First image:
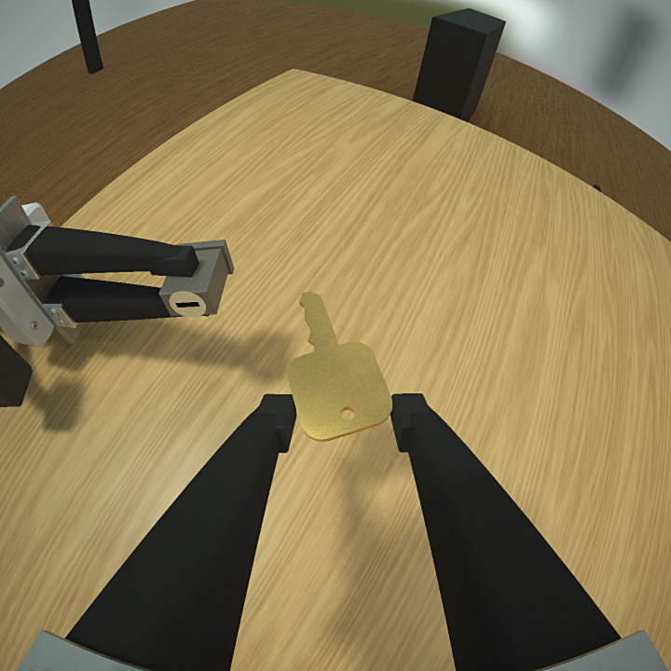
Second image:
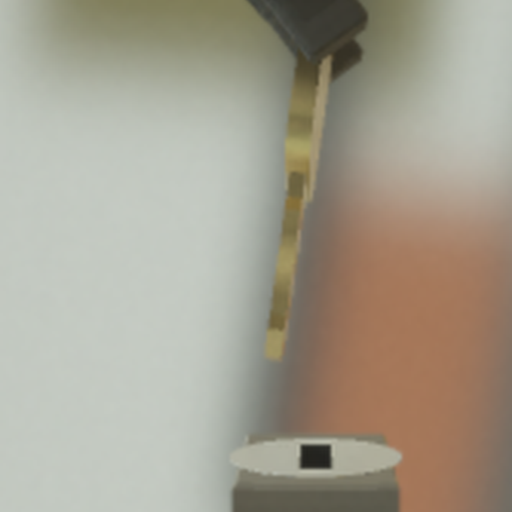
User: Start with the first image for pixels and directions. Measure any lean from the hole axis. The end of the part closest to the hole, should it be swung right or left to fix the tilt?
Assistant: It should be swung right.
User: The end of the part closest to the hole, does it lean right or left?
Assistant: It leans left.
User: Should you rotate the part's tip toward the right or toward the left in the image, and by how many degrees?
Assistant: Toward the right, 19°
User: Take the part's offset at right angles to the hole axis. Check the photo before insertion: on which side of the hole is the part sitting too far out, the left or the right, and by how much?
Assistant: The right, 41 mm
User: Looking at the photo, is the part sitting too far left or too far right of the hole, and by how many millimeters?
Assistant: Too far right, 41 mm
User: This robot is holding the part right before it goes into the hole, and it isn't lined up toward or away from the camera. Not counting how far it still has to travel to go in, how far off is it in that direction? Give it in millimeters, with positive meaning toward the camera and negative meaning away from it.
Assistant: +22 mm
